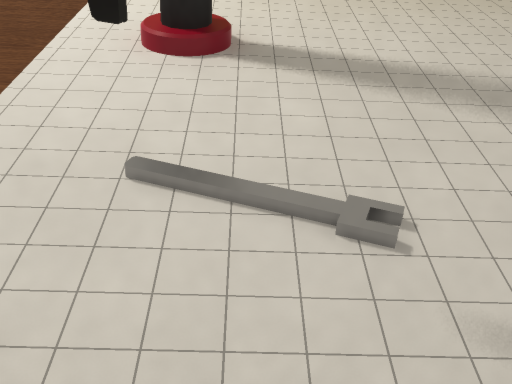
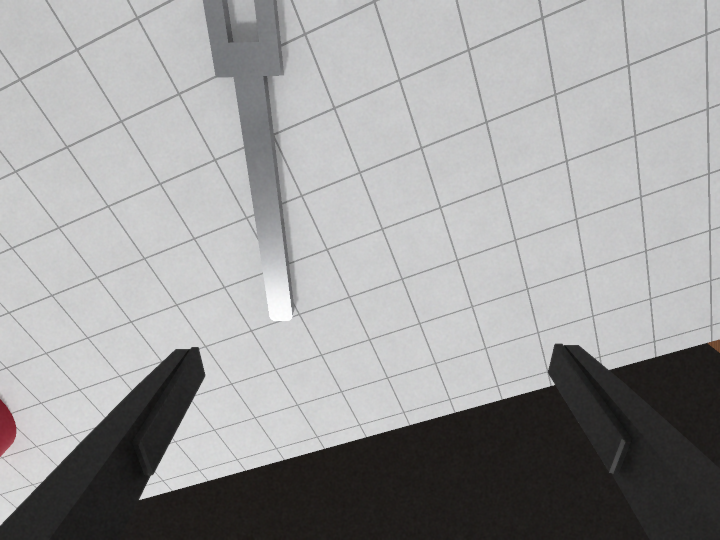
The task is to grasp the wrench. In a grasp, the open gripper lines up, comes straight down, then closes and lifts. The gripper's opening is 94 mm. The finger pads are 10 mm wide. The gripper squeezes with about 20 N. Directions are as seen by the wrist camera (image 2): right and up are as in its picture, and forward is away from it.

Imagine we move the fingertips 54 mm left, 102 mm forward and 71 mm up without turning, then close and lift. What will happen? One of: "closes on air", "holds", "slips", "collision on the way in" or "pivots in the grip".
holds
